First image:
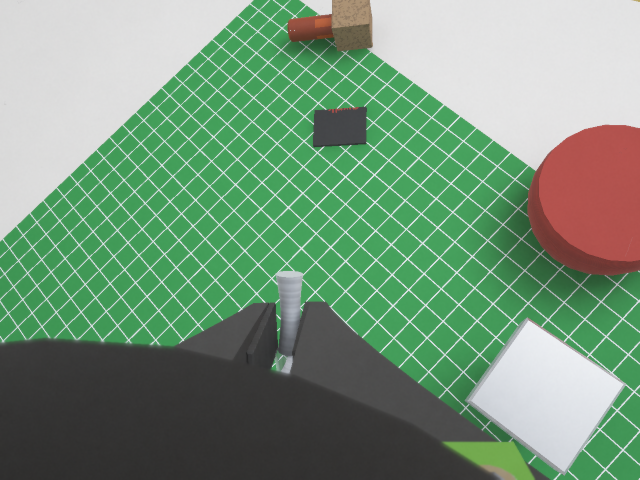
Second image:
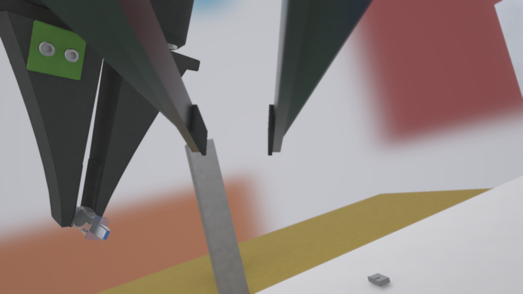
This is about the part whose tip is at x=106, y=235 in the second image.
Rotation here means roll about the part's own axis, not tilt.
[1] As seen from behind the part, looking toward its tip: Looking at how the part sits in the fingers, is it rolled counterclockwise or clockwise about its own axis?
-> Counterclockwise
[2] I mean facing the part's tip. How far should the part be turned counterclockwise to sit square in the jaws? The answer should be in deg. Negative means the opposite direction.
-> +18
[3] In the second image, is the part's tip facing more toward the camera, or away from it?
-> Toward
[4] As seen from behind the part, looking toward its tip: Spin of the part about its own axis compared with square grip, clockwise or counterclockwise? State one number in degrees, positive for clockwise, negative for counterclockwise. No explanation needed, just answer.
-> -18
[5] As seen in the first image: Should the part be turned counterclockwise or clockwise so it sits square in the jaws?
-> Clockwise
